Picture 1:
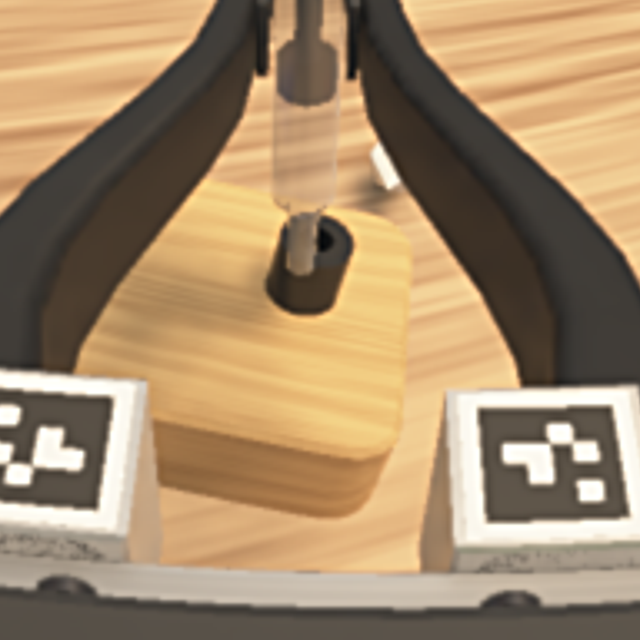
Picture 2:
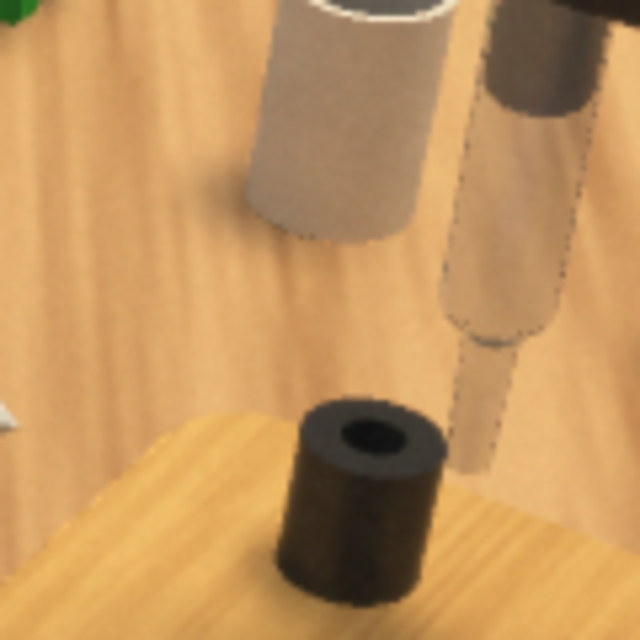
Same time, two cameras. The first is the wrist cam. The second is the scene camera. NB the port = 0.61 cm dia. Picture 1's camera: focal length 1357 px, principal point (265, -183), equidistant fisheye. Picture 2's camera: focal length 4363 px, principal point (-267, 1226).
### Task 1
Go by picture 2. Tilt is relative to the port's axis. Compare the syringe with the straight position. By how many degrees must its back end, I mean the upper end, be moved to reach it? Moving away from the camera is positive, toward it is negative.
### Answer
+10°

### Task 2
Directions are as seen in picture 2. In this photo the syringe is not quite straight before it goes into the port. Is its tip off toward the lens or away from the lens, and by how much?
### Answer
Away from the lens, 10°

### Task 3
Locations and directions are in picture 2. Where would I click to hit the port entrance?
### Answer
(374, 437)

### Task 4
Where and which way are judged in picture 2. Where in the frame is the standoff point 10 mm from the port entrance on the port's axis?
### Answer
(394, 339)

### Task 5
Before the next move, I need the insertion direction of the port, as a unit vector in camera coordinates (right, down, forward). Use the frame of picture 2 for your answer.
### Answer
[-0.08, 0.74, 0.67]

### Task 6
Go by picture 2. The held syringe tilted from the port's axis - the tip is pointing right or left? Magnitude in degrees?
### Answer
right, 2°

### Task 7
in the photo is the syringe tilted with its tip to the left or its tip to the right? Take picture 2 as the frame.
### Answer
right

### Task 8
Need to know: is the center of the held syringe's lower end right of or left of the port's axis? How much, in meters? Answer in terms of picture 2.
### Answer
right, 0.0086 m

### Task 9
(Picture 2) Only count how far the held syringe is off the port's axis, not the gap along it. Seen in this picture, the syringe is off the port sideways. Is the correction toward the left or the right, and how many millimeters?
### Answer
Toward the left, 8.6 mm

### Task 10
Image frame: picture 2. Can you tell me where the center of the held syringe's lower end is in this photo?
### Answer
(468, 459)

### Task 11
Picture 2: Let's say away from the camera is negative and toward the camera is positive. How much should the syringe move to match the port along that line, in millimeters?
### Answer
-5.6 mm

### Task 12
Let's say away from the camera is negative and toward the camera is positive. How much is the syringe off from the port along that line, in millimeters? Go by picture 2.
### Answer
+5.6 mm

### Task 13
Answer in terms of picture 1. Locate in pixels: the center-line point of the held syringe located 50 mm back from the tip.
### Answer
(308, 36)

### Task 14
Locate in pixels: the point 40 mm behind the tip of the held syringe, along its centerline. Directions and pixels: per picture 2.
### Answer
(538, 85)

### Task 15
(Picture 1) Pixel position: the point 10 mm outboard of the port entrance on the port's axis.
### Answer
(329, 200)

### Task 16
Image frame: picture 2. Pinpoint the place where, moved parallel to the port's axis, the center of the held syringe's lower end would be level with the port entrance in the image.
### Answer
(462, 487)

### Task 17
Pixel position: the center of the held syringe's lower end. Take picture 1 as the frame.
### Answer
(300, 265)

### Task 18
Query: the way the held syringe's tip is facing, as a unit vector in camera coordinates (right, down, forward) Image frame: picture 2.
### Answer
[-0.01, 0.62, 0.78]

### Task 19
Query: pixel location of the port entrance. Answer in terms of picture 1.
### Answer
(317, 239)

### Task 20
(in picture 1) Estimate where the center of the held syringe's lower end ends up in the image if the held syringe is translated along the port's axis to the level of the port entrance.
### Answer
(297, 276)
